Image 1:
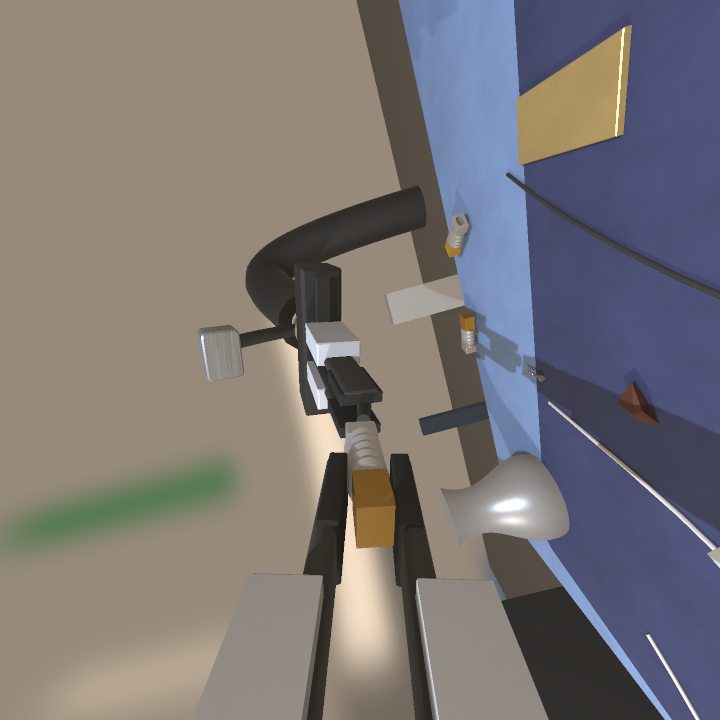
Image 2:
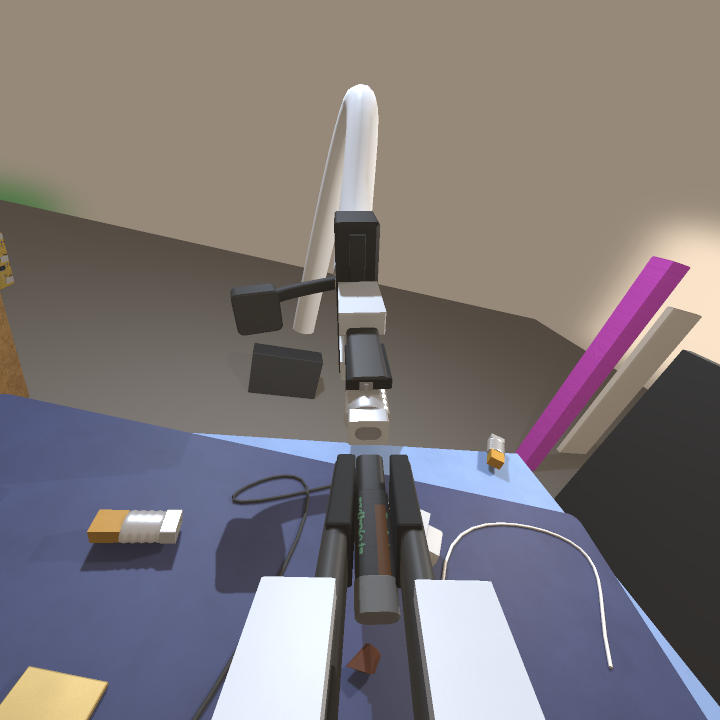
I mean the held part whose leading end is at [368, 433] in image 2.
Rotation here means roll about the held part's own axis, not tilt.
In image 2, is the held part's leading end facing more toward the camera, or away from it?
toward
